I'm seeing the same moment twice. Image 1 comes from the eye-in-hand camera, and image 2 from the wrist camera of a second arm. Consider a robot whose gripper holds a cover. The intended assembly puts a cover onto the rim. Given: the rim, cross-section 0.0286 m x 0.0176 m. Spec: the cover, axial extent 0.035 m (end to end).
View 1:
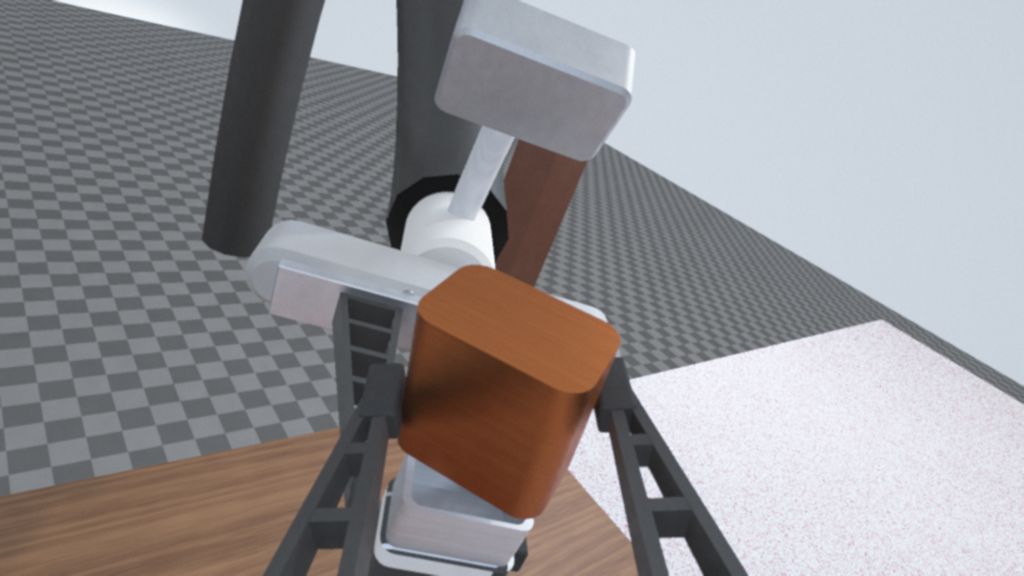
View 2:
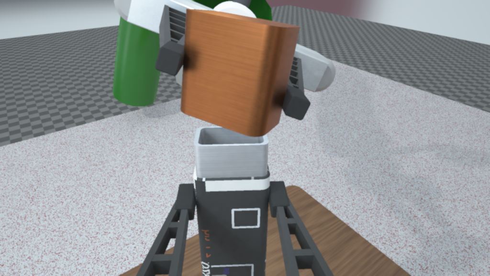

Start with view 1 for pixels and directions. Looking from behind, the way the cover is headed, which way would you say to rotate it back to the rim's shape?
Counterclockwise.
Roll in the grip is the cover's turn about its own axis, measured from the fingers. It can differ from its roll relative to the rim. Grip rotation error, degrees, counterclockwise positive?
-29°
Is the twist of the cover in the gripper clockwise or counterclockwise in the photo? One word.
clockwise
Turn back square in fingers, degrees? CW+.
-29°
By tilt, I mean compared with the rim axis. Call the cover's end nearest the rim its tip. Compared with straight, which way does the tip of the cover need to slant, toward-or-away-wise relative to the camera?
Toward the camera
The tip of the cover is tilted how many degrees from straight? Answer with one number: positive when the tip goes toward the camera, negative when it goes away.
-3°
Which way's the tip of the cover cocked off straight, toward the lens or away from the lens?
Away
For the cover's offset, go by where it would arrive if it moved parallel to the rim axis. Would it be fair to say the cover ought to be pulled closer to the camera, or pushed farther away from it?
pulled
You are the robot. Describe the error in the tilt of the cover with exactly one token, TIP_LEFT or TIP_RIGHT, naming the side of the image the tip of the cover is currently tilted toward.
TIP_RIGHT
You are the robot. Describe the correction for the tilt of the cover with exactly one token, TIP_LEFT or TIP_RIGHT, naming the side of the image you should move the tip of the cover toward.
TIP_LEFT
